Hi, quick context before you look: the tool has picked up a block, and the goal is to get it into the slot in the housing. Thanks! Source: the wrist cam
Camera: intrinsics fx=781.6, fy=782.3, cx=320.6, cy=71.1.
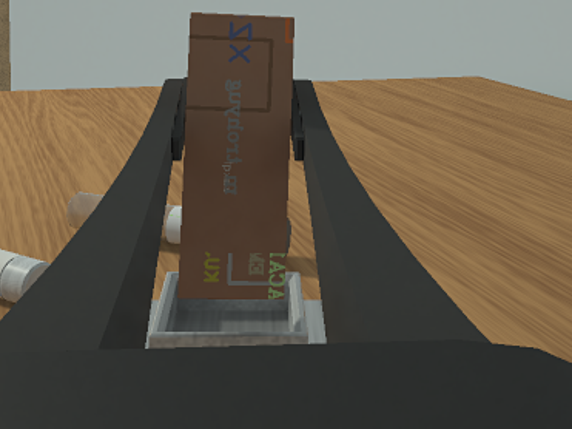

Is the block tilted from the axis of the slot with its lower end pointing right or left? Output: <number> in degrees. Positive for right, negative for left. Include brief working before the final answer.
Lower end at (231,287)
50 mm back along its center line: (241,37)
If it were straight, that would be at (237,37)
The difference has a component of 4.5 px right
At about 5.13 px/mm, that's 4.5 / 5.13 = 0.9 mm
Its top leans asin(0.9 / 50) = 1° that way, so its lower end points left
Answer: -1
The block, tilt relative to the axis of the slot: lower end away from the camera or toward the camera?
Toward
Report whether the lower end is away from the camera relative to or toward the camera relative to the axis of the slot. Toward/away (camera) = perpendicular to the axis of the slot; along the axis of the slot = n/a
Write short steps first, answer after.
Lower end at (231,287), slot at (231,300)
Gap along the axis ≈ 8.7 mm
Pushed straight in, it lands at (230,328)
Its miss has a component of 28.4 px toward the camera
Scale that way ≈ 2.18 px/mm
Offset = 28.4 / 2.18 = 13.0 mm
Answer: Toward
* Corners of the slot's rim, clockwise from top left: (177,275), (289,276), (294,328), (164,328)
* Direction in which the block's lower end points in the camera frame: [-0.04, 1.00, -0.05]
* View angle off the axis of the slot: 65°
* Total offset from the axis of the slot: 13.1 mm
